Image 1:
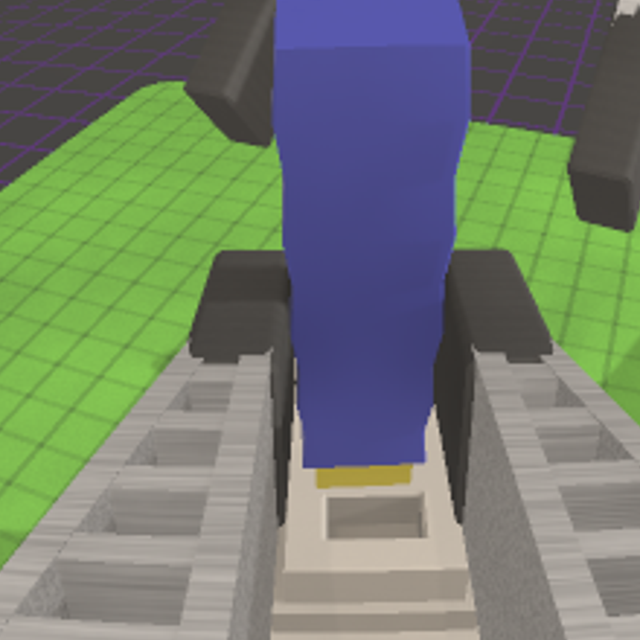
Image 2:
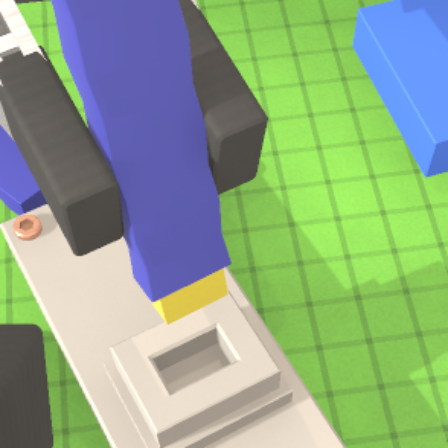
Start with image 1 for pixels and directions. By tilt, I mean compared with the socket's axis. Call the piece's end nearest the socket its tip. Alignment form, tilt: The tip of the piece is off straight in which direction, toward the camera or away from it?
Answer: The tip is off straight by 15° away from the camera.
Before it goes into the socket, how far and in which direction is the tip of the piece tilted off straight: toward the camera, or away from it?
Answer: 15° away from the camera
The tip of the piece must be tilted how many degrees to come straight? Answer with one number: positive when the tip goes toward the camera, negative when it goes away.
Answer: +15°
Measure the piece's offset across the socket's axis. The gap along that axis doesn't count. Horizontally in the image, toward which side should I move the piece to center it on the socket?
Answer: The right.
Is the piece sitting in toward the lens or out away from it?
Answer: in
